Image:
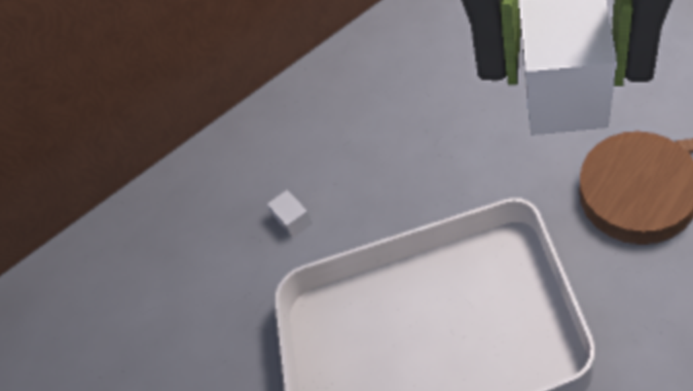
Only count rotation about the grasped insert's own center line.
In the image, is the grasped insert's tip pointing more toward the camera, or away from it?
away
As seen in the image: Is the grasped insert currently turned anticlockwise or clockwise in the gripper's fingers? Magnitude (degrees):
anticlockwise, 7°
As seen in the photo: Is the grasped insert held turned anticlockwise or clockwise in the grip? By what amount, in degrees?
anticlockwise, 7°
